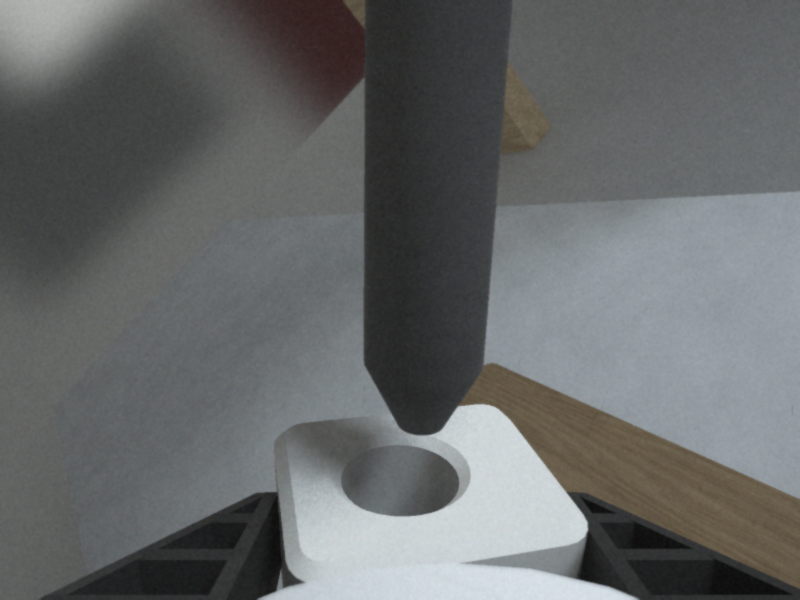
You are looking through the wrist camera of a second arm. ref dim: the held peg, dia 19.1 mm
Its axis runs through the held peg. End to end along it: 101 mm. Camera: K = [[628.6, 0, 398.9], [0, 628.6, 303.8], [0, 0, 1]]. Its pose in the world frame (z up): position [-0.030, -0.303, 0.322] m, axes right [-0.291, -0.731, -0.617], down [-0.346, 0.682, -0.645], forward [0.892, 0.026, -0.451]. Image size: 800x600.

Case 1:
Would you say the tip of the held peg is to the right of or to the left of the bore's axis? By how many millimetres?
3.2 mm right

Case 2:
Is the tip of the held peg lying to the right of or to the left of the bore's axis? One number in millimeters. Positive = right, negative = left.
3.2

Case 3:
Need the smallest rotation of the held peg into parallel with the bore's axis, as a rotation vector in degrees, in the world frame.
[0, 0, 0]

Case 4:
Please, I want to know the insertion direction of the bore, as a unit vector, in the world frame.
[0.00, 0.66, -0.75]

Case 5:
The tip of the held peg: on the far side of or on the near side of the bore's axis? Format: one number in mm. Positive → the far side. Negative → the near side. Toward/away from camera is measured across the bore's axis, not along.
-3.2

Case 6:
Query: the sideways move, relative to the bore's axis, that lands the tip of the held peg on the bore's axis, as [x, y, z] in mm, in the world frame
[4.1, 1.5, 1.3]
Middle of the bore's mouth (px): [400, 469]
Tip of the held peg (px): [420, 422]
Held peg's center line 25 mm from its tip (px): [426, 279]
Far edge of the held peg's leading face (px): [420, 410]
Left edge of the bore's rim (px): [341, 467]
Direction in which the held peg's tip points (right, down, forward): [-0.02, 0.93, 0.35]
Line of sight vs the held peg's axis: 58.6°
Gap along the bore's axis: 11.7 mm
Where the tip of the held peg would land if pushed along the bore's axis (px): [418, 481]
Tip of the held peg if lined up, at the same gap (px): [402, 412]
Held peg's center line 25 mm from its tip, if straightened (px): [426, 279]
